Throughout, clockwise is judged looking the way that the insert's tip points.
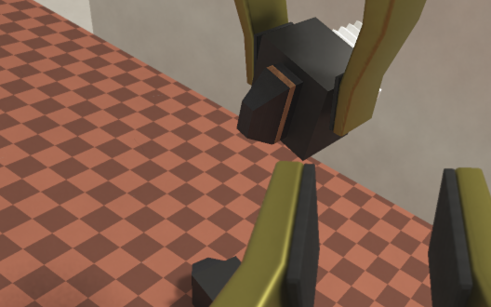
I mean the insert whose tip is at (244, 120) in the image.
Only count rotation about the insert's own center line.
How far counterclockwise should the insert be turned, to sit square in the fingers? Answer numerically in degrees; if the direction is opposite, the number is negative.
-14
